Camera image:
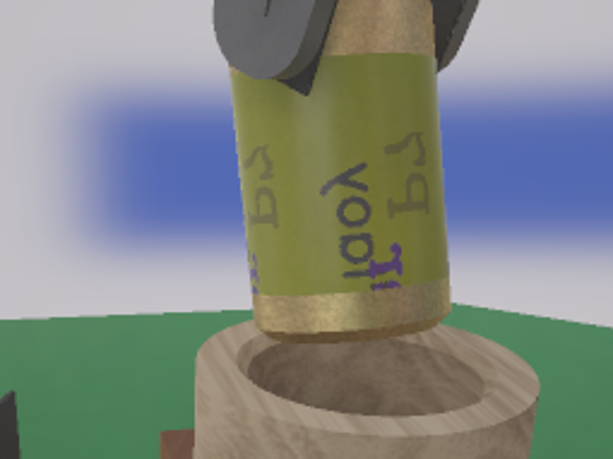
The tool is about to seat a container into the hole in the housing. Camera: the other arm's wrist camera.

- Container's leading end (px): [353, 328]
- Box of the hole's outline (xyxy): [249, 325, 486, 411]
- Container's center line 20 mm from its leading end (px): [343, 199]
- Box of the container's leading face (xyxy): [269, 315, 439, 343]
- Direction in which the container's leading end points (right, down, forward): [0.09, 0.98, 0.16]
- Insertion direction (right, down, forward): [-0.06, 0.94, 0.34]
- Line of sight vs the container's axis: 82°
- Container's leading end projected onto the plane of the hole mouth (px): [350, 365]
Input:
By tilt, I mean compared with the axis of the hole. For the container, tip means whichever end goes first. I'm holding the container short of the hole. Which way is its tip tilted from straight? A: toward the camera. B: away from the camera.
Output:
A
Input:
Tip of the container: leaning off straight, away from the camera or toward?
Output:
Toward
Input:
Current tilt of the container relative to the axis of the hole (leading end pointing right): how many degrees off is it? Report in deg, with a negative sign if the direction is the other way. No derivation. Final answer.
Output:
9
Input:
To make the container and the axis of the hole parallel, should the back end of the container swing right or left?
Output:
Right
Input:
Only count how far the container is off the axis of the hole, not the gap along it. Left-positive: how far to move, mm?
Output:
-3 mm
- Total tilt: 13°
